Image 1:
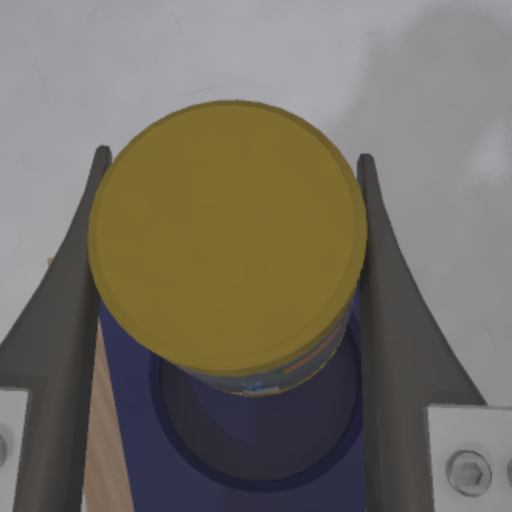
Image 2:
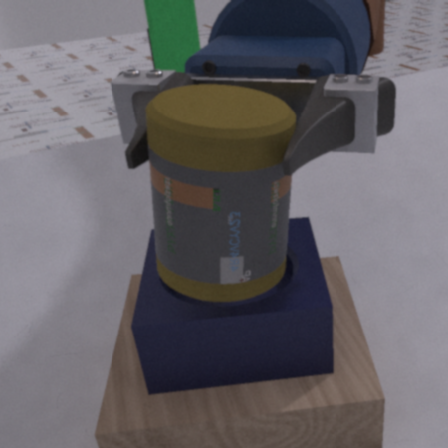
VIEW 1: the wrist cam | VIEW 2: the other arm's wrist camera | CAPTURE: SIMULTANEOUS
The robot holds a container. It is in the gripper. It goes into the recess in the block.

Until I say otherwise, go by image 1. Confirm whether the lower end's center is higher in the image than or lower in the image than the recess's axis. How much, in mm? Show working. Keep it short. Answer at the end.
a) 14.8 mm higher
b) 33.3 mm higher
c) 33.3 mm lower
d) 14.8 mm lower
Lower end at (253, 297), recess at (260, 370)
Gap along the axis ≈ 8.5 mm
Pushed straight in, it lands at (252, 304)
Its miss has a component of 65.3 px up in the image
Scale that way ≈ 4.42 px/mm
Offset = 65.3 / 4.42 = 14.8 mm
Answer: a

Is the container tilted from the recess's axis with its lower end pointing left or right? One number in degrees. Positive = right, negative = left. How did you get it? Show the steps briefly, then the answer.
Lower end at (253, 297)
50 mm back along its center line: (227, 233)
If it were straight, that would be at (265, 233)
The difference has a component of 38.4 px left
At about 6.41 px/mm, that's 38.4 / 6.41 = 6.0 mm
Its rear end leans asin(6.0 / 50) = 7° that way, so its lower end points right
Answer: +7
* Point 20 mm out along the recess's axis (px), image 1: (265, 359)
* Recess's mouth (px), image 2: (230, 266)
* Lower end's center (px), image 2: (222, 268)
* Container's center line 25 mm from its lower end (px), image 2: (222, 202)
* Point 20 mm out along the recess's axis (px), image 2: (224, 218)
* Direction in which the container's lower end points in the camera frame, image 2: [-0.12, 0.82, 0.57]
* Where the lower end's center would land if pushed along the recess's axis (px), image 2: (225, 288)
